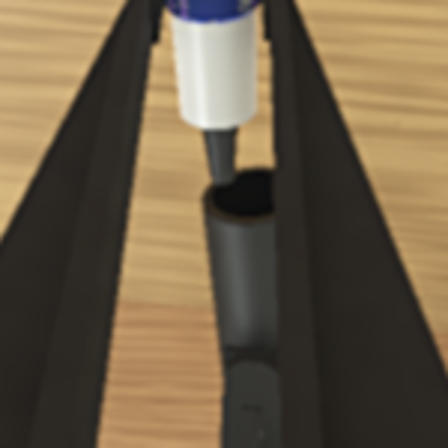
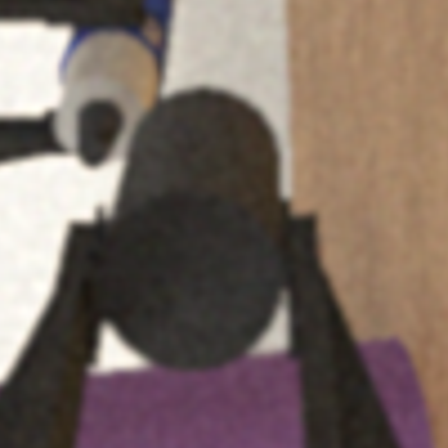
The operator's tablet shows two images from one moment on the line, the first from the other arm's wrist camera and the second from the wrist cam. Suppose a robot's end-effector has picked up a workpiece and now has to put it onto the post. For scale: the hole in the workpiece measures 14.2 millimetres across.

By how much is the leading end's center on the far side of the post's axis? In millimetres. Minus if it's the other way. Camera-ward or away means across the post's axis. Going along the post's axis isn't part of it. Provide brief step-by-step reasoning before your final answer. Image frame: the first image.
The first image: leading end at (253, 193), post at (222, 176)
The second image: leading end at (204, 160), post at (92, 154)
Let g be the gap along the axis, d the offset away from the first image's camera, and s the offset to the right in the first image
s ≈ 4.8 mm
In the first image it looks 2.9 mm out along the axis: 0.86 g - 0.51 d + 0.01 s = 2.9
In the second image it looks 12.5 mm across the axis (right is positive): 0.99 d - 0.17 s = 12.5
Solving: g = 11.3 mm, d = 13.5 mm
=> 13.5
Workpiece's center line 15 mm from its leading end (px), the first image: (262, 276)
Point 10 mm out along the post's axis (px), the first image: (225, 236)
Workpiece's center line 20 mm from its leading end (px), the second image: (196, 224)
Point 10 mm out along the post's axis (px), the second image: (85, 187)
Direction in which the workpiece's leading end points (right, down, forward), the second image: [0.04, -0.11, 0.99]
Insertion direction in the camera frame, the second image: [0.02, -0.17, 0.98]
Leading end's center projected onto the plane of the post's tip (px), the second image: (206, 124)
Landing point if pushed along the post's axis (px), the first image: (249, 130)
